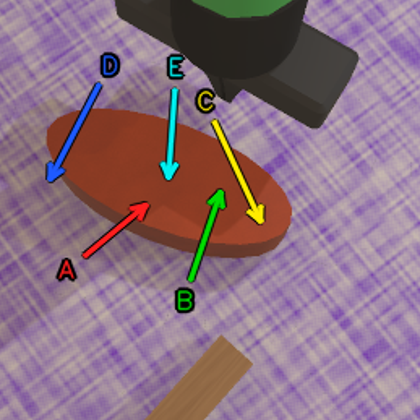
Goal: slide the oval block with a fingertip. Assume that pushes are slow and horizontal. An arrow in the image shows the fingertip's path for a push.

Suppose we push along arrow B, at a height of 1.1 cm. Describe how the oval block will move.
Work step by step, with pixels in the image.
The push goes from (190, 279) to (220, 192).
In the image, it goes mostly up.
The center of mass is at (168, 184). Projected to the push's height, it's at (168, 189).
The push's line passes right of the center of mass.
Pushing up, right of the center of mass, turns it counterclockwise.
Answer: It slides, and turns counterclockwise by about 30° (seen from above).
